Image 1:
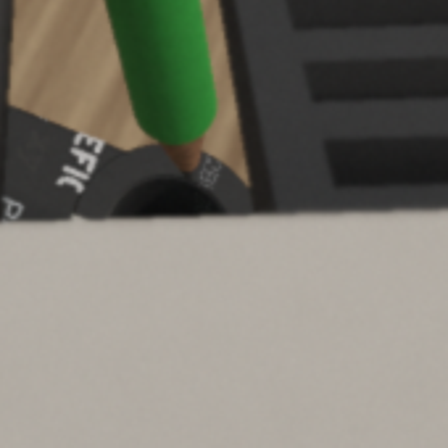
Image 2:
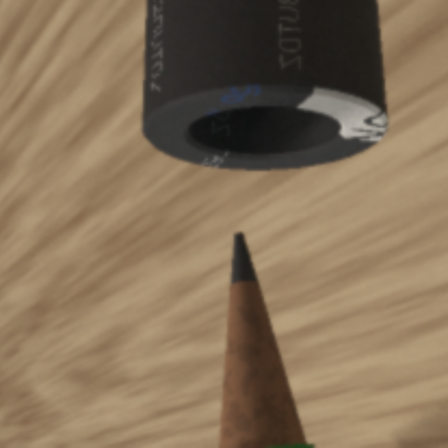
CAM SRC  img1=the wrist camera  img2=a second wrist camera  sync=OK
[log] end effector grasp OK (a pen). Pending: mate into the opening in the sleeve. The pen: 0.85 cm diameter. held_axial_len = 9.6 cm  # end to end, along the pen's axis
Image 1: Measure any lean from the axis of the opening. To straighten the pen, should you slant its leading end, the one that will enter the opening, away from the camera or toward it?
away
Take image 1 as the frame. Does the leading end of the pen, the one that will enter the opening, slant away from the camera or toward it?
toward
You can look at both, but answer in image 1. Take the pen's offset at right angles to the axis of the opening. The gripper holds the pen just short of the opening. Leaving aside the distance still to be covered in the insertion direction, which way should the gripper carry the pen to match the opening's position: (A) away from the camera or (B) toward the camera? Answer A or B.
B
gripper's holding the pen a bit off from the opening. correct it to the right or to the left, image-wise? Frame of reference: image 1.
to the left
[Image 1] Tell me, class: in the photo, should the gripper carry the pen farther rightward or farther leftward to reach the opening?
It should carry it farther leftward.
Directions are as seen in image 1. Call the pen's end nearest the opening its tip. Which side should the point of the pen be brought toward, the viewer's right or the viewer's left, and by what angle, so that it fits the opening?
The viewer's left, 6°
